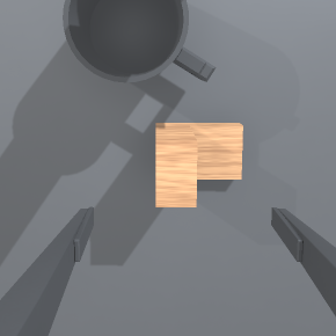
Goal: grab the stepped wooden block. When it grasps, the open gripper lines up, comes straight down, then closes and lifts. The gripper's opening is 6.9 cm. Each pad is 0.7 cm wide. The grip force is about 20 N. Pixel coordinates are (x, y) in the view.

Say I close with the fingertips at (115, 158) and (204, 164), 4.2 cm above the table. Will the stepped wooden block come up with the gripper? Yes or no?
Yes
